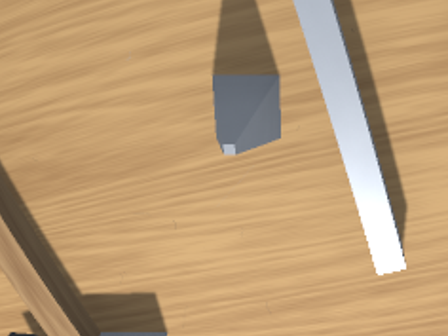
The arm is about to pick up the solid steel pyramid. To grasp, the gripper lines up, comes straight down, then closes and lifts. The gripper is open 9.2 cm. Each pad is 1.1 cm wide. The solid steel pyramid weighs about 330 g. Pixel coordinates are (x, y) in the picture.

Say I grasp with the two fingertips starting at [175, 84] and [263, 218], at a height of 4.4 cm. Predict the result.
It slips out as the fingers close.
